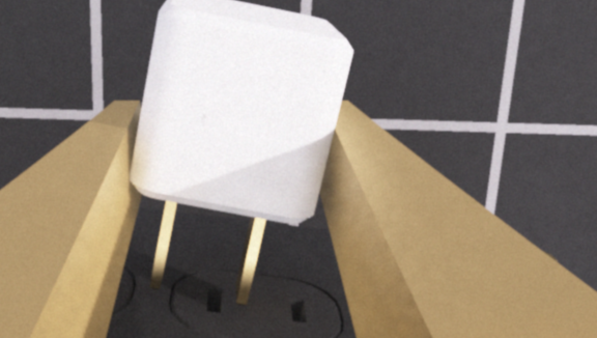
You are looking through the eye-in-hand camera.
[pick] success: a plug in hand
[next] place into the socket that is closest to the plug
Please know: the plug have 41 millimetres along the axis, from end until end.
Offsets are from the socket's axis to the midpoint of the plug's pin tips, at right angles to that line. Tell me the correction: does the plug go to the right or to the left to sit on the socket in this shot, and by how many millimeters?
To the right, 9 millimeters
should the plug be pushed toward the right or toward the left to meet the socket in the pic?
toward the right
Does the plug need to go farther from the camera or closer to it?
Farther from the camera, by 2 mm.
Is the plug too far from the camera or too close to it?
Too close to the camera, by 2 mm.
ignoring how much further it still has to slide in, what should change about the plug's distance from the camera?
make it farther
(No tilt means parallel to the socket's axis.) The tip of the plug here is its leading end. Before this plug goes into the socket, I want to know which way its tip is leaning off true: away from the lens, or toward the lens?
Toward the lens
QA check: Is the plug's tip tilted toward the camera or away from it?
The tip is tilted 4° toward the camera.
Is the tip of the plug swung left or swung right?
It's swung left.
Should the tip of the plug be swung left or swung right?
It should be swung right.
